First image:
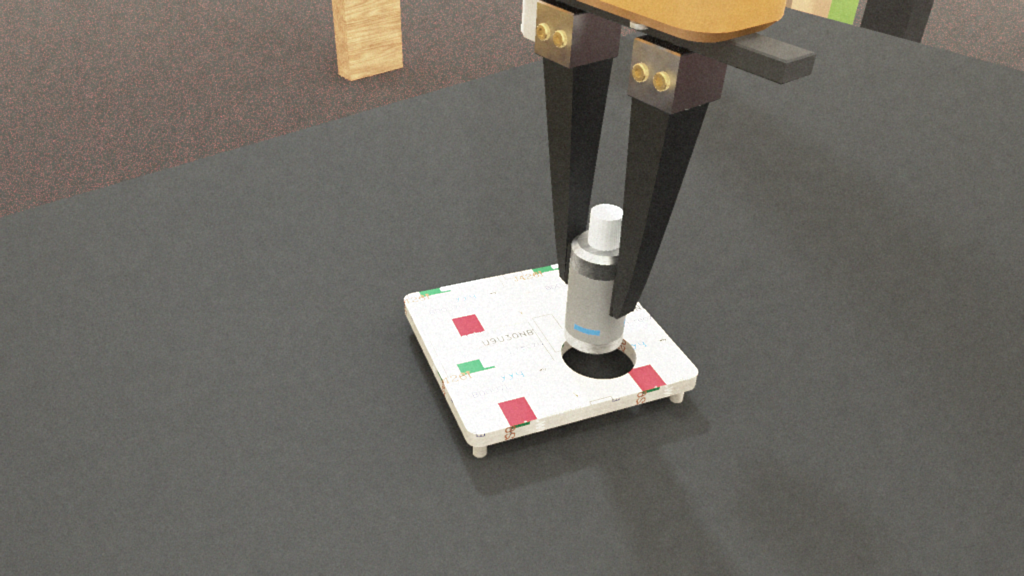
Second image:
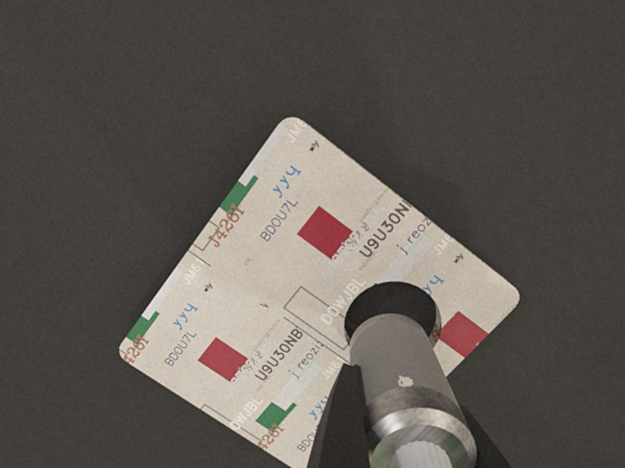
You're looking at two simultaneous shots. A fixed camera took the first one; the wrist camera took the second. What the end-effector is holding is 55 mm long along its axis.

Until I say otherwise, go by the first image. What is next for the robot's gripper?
Move the held part 2.9 mm right. Then push it straight in.

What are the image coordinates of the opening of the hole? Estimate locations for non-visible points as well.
[598, 354]

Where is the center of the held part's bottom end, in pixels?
[592, 338]

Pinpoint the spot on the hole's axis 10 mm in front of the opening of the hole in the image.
[601, 333]

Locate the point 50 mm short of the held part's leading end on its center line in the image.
[605, 225]

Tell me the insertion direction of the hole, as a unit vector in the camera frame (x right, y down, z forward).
[-0.03, 0.82, 0.57]

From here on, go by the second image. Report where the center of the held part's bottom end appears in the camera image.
[388, 346]

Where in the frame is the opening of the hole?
[392, 326]

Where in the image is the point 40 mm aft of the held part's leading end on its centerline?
[416, 452]

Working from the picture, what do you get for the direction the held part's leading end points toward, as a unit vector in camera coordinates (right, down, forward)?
[0.03, -0.27, 0.96]

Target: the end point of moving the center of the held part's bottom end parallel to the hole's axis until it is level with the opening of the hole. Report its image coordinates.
[384, 332]

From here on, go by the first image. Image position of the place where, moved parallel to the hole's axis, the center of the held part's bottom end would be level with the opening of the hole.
[590, 354]

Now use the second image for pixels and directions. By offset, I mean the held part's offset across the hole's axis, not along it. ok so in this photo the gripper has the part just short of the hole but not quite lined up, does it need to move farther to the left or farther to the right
farther to the right
